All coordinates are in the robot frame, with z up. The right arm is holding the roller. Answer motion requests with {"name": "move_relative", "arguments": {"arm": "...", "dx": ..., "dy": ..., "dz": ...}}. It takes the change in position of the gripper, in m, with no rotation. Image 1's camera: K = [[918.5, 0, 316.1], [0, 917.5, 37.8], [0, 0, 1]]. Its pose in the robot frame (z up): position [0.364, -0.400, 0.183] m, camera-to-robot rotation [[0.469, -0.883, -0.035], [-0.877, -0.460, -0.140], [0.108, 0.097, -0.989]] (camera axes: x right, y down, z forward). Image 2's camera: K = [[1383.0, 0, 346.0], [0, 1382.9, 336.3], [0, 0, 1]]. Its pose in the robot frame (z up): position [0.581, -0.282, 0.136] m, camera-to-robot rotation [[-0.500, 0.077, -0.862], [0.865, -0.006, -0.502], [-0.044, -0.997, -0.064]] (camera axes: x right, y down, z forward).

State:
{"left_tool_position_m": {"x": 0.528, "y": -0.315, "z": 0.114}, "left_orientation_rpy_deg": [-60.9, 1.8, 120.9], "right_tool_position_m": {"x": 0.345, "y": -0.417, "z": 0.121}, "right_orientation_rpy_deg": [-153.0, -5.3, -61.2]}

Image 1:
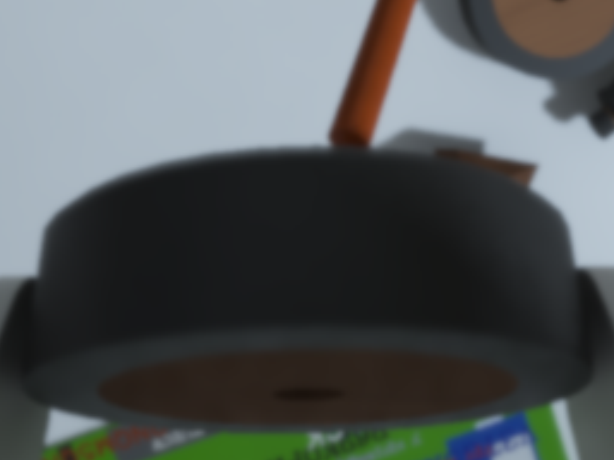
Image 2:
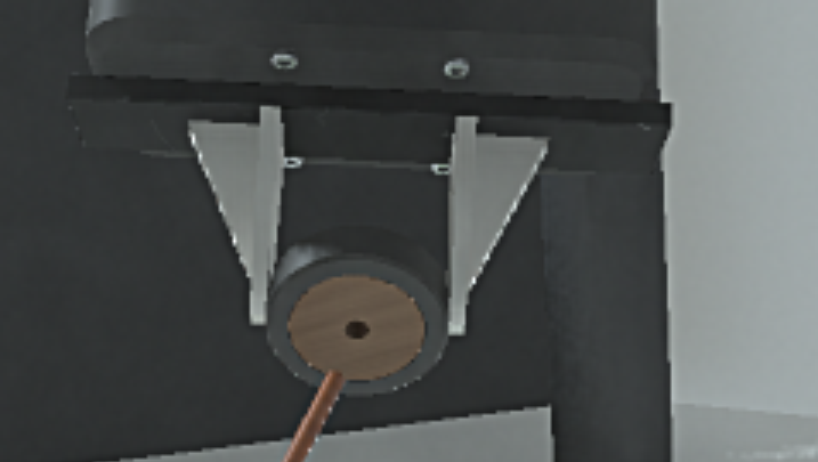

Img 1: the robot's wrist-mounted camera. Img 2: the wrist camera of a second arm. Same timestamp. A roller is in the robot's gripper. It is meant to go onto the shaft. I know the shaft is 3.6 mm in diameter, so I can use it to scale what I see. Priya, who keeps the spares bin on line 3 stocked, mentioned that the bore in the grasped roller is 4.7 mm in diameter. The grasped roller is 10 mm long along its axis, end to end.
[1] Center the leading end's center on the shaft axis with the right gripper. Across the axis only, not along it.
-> {"name": "move_relative", "arguments": {"arm": "right", "dx": -0.001, "dy": -0.001, "dz": -0.002}}
